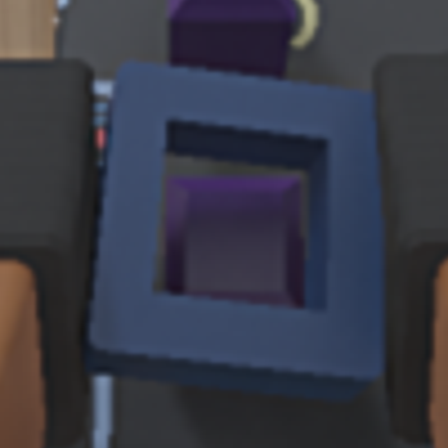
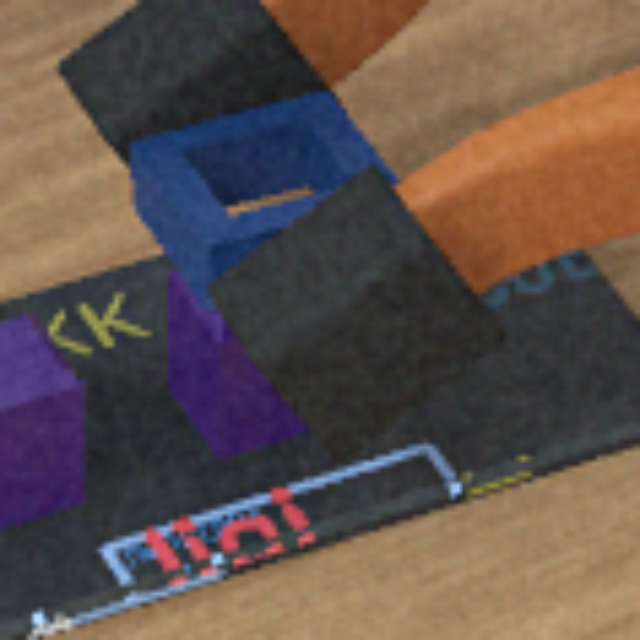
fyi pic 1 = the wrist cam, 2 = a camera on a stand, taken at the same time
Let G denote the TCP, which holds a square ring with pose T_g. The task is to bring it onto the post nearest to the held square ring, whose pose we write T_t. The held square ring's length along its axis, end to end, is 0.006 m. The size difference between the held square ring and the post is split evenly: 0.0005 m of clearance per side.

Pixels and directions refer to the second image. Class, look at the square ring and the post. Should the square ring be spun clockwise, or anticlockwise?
anticlockwise

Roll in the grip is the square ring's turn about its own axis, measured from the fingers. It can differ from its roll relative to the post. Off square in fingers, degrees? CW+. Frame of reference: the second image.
+4°

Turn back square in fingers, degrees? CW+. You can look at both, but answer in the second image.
-4°

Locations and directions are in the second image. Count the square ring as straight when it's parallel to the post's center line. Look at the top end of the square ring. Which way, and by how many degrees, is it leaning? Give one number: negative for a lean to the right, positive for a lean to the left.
+3°

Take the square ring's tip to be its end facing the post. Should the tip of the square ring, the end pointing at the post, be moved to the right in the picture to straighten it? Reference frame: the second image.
No

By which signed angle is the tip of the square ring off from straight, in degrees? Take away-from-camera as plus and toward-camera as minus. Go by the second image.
-7°

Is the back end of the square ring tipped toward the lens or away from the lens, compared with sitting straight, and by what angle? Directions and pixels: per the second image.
Away from the lens, 7°

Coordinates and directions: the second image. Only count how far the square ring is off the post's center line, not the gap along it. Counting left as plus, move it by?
1.7 mm

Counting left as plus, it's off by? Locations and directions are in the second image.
-1.7 mm
